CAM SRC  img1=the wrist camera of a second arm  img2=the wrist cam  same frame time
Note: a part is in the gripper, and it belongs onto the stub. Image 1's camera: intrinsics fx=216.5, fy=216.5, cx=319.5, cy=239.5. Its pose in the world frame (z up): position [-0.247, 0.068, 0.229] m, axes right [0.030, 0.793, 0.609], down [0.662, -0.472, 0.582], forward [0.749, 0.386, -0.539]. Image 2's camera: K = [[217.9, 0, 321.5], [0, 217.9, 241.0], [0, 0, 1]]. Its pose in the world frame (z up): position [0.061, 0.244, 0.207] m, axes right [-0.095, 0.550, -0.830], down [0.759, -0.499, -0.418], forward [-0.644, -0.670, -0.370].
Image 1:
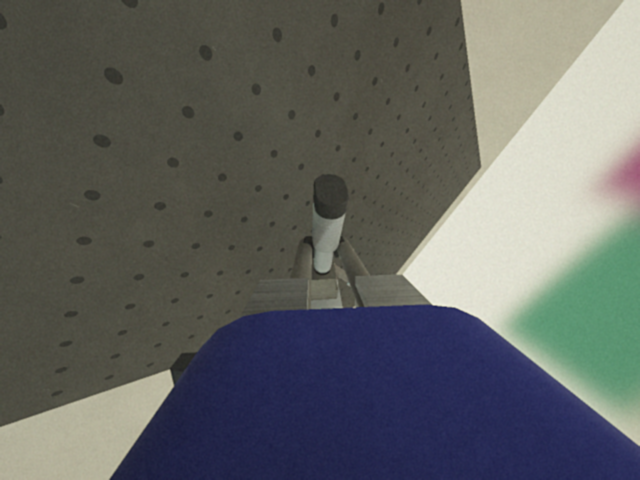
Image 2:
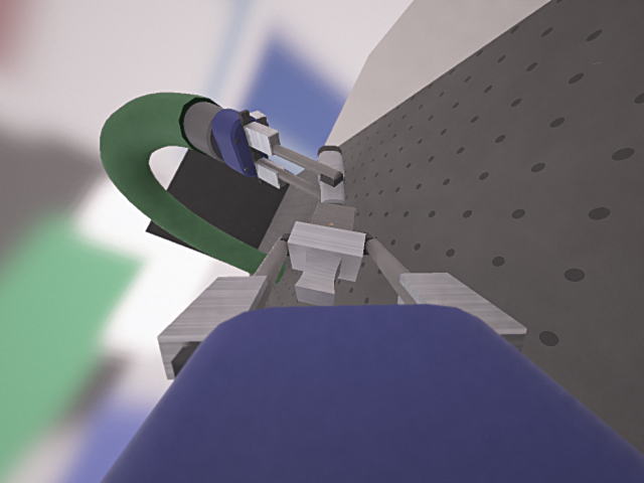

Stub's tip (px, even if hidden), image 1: (321, 262)
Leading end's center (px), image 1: (321, 265)
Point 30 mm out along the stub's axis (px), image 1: (320, 277)
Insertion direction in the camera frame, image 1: [0.05, -0.58, -0.82]
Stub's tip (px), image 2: (333, 206)
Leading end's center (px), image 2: (336, 214)
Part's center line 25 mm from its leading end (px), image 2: (330, 236)
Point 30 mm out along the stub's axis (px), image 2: (335, 233)
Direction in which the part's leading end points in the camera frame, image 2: [0.22, -0.78, 0.58]
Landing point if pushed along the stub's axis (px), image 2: (335, 206)
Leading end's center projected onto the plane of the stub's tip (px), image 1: (322, 260)
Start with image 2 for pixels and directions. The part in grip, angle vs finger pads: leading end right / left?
Right
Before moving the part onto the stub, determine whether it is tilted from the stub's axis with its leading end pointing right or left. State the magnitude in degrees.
14 degrees right
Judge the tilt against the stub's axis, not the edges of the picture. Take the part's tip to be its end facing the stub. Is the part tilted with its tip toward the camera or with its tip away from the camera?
It's tilted 2° with its tip away from the camera.
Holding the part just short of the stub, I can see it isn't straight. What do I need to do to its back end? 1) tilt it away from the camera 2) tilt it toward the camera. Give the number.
1
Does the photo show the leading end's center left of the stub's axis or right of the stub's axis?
Right
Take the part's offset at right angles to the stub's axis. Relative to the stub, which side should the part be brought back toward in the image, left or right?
Left
